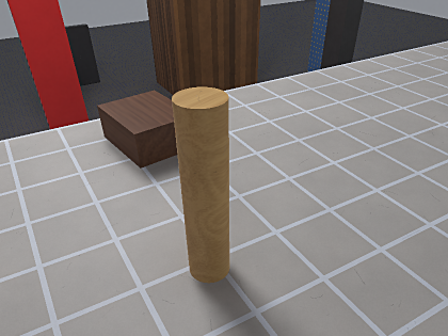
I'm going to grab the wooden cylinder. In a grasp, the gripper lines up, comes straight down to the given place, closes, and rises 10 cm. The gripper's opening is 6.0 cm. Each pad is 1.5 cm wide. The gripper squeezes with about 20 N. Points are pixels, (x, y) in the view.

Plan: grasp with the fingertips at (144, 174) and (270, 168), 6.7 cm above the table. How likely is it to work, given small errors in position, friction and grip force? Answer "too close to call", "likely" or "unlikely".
likely
